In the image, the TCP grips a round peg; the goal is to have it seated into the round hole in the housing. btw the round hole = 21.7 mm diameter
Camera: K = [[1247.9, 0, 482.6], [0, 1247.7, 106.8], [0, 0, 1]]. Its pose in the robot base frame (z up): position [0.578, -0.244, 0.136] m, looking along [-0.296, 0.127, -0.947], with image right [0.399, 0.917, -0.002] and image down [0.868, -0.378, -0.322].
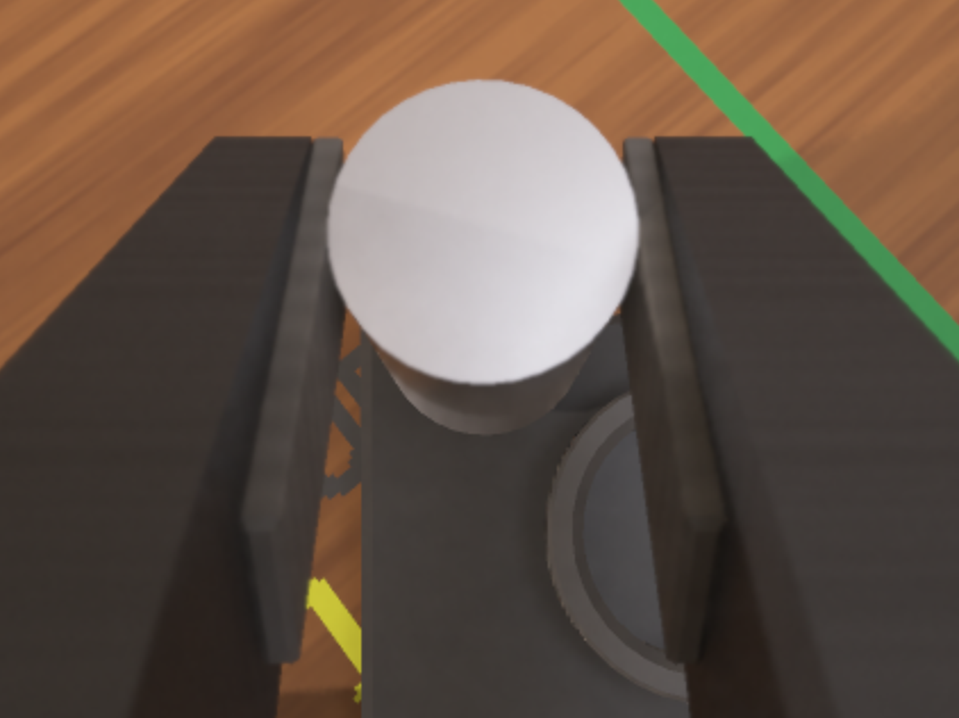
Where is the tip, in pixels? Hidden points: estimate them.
(484, 330)

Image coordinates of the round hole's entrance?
(704, 532)

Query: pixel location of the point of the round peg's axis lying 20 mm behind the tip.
(483, 292)

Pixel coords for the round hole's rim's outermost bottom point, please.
(711, 663)

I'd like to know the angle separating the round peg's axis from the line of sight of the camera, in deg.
9

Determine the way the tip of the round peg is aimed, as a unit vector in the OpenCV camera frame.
[0.00, 0.32, 0.95]

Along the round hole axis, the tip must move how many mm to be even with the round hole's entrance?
Can't tell exactly from nearly end-on: roughly 0 to 4 mm. A look from the side would settle it.

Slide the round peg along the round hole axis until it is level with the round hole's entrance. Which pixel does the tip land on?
(484, 332)

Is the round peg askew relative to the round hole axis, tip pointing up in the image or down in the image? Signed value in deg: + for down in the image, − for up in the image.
0

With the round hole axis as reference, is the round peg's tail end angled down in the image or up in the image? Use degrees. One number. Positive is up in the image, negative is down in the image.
0

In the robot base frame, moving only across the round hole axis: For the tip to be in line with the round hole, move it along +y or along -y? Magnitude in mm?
11 mm +y

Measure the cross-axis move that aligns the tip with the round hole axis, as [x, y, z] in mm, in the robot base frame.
[24.5, 10.9, 0.0]

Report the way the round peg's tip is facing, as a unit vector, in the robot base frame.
[0.00, 0.00, -1.00]

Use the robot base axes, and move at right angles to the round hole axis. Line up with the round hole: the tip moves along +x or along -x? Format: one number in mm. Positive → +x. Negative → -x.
24

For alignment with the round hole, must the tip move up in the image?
no

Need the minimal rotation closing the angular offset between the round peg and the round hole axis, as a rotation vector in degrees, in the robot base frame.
[0, 0, 0]
